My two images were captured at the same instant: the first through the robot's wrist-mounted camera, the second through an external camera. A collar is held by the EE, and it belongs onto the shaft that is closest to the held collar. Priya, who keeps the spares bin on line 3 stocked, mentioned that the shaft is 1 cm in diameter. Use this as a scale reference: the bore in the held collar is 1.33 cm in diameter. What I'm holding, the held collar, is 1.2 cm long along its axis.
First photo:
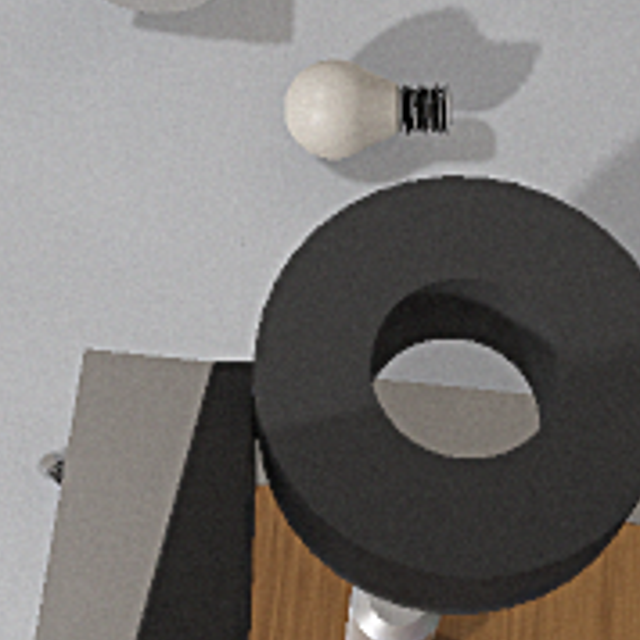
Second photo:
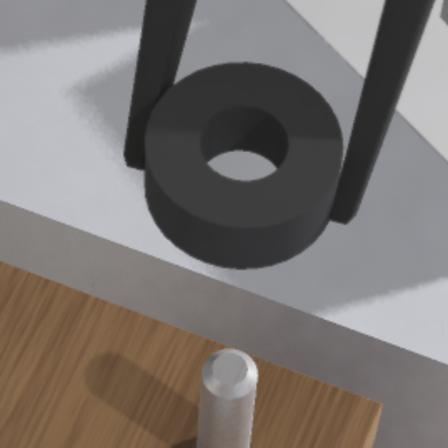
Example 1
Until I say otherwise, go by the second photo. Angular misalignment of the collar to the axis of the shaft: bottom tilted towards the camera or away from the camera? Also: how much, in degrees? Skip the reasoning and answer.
0.0°
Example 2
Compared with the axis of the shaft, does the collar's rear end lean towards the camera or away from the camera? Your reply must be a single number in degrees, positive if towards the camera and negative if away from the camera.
0.0
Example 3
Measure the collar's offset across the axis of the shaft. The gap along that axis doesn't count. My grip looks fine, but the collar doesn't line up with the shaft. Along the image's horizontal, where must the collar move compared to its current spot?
To the right of it.
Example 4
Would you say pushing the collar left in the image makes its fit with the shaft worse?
Yes
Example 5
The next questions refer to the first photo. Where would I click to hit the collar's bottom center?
x=451, y=420
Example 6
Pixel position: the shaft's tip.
x=398, y=596
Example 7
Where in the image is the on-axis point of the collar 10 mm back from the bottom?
x=463, y=377
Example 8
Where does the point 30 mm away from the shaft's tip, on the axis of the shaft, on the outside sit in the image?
x=415, y=525
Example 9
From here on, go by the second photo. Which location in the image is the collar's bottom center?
x=240, y=187
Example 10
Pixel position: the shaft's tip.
x=230, y=368
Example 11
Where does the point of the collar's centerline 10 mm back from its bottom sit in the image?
x=243, y=151
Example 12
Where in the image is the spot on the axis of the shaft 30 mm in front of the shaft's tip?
x=237, y=284
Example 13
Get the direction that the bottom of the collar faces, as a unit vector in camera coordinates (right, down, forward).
[-0.01, 0.55, 0.83]
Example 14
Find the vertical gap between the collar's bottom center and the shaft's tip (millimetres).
60.3
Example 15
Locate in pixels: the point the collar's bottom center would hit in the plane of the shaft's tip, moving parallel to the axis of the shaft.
x=224, y=369
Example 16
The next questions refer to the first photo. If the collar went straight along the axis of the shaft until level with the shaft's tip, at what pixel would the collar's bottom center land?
x=406, y=593
